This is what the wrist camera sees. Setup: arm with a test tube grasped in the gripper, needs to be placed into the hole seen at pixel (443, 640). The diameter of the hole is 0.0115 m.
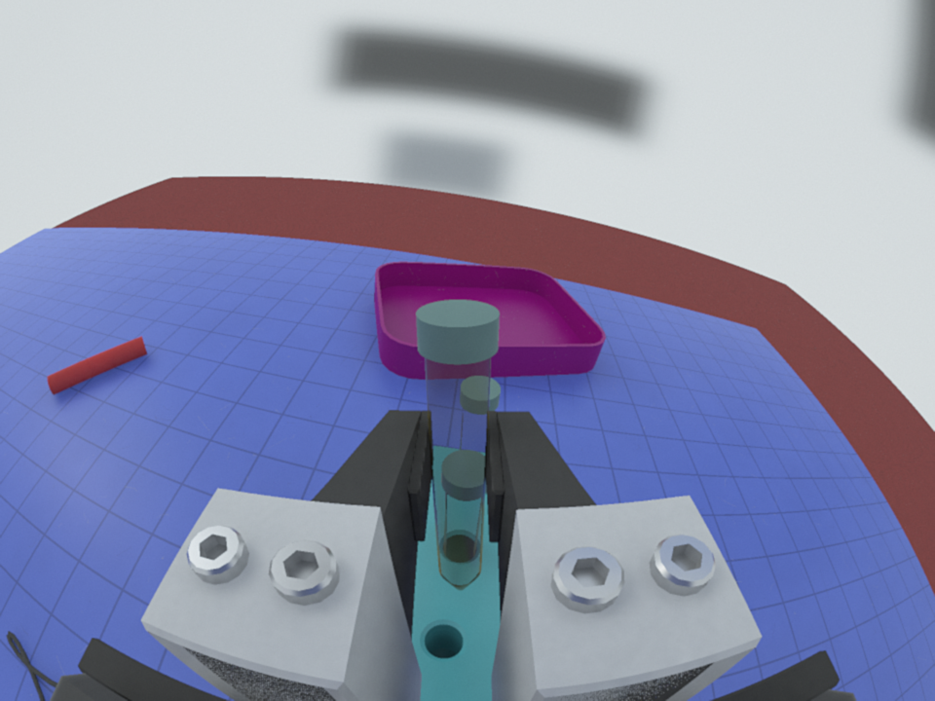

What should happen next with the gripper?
Swing the test tube's rear end 3.3 deg right and 8.1 deg toward the camera, pivoting on its leading end. Shift the test tube 3 mm left and 12 mm toward the camera. Then guide it straight in.
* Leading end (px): [460, 586]
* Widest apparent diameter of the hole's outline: 39 px
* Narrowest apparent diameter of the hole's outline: 35 px
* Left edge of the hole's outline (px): [424, 638]
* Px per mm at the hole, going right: 3.4
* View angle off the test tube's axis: 31.1 deg
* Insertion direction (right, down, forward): [-0.06, 0.83, 0.55]
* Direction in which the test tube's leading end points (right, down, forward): [-0.01, 0.90, 0.43]
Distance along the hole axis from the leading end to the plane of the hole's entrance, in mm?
Can't tell exactly from nearly end-on: probably 8 to 22 mm. A side view would settle it.
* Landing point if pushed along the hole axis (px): [458, 606]
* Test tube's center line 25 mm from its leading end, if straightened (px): [465, 544]
